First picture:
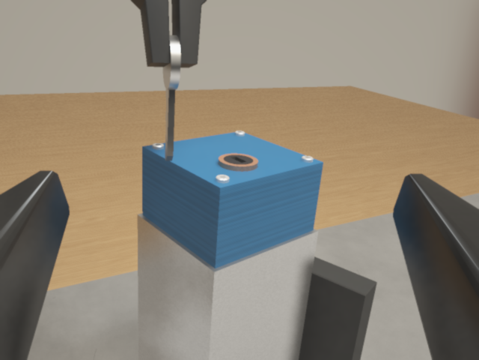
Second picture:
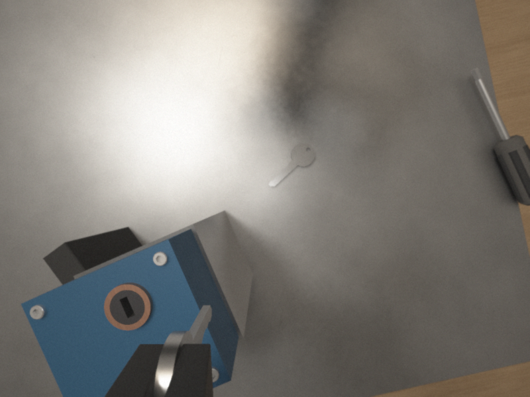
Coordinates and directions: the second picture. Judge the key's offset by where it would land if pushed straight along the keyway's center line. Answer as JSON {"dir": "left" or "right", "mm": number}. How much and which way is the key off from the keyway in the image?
{"dir": "right", "mm": 30.9}
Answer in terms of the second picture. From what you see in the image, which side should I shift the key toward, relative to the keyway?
The left
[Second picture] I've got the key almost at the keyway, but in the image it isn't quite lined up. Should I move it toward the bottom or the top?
top
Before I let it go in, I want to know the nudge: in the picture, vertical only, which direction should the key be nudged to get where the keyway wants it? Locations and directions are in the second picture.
Up
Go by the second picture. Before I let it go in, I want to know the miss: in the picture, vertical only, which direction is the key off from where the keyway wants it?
Down
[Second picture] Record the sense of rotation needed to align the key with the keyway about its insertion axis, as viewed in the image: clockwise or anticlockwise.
anticlockwise
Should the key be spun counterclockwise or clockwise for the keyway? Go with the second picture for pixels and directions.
Counterclockwise
